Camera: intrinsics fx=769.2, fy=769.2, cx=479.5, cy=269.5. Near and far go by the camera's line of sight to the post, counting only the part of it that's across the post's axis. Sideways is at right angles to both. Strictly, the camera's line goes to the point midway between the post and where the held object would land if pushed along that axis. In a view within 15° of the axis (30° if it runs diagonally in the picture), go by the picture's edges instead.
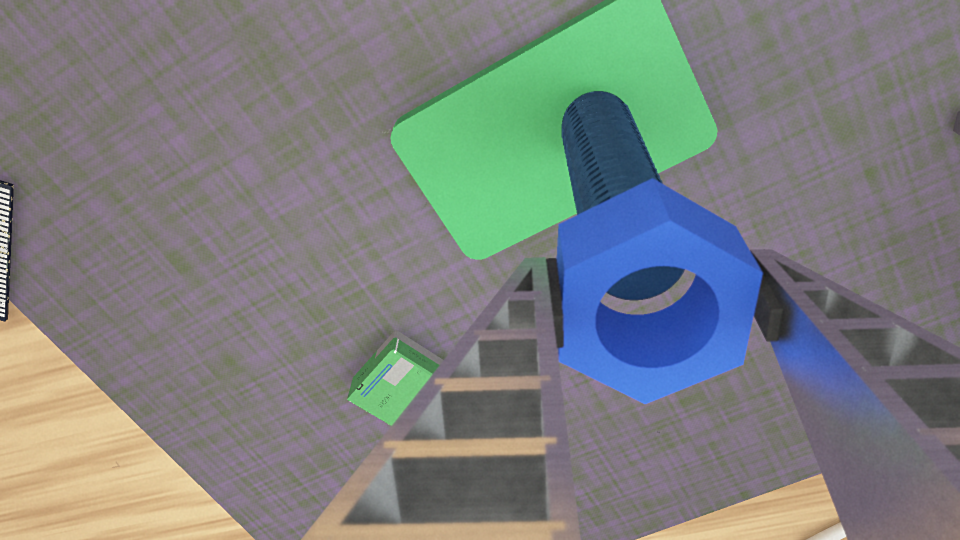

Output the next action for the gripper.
It's lined up and straight, so slide it straight on.

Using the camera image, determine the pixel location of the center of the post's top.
[638, 259]

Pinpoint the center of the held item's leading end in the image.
[641, 268]

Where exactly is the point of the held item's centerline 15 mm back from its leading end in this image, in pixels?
[654, 312]

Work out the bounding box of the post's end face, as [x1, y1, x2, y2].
[591, 217, 686, 299]

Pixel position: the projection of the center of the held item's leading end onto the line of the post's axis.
[641, 268]

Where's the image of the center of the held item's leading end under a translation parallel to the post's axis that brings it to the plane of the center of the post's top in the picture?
[638, 259]

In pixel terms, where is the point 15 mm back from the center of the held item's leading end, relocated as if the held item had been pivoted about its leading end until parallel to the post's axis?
[655, 312]
